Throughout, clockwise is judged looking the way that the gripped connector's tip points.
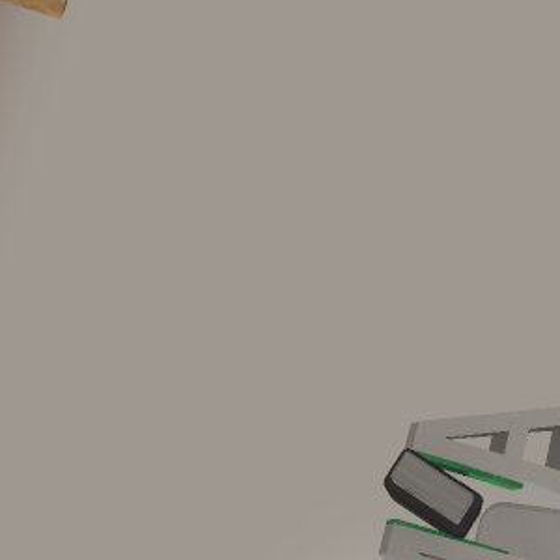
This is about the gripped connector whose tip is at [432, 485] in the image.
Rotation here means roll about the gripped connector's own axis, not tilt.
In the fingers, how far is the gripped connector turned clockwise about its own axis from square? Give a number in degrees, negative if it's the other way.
-19.5
